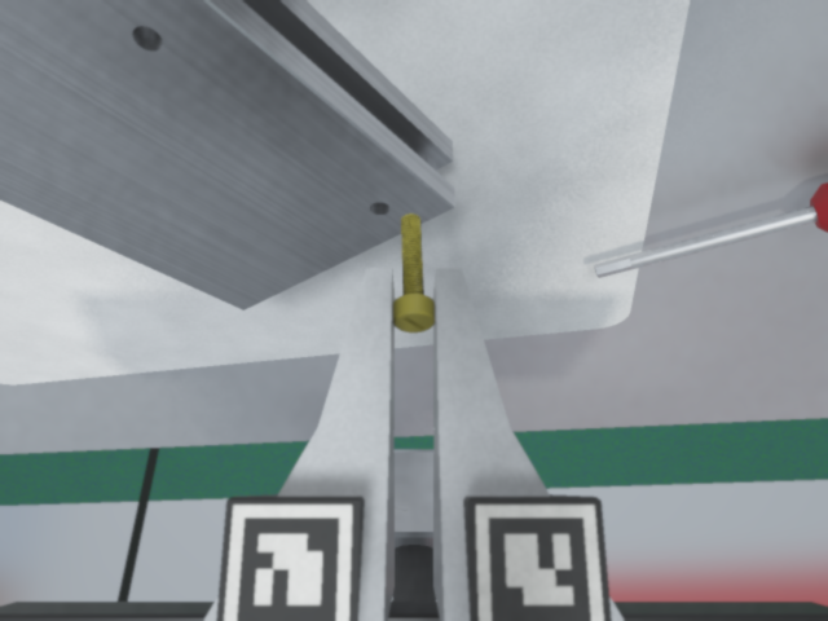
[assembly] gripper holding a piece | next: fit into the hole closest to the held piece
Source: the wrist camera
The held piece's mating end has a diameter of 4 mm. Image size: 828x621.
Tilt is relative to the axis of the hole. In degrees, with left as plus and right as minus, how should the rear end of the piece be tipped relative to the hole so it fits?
+2°
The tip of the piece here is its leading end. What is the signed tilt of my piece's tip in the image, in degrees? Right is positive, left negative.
-2°
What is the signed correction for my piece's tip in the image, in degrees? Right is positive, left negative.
2°
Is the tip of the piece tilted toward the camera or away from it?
away
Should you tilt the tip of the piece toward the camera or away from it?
toward
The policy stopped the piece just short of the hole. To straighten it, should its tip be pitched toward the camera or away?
Its tip should be pitched toward the camera.
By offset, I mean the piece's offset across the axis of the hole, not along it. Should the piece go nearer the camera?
No
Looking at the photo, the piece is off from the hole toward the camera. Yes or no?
Yes
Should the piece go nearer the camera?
No
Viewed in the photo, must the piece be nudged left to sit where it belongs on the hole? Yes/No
Yes
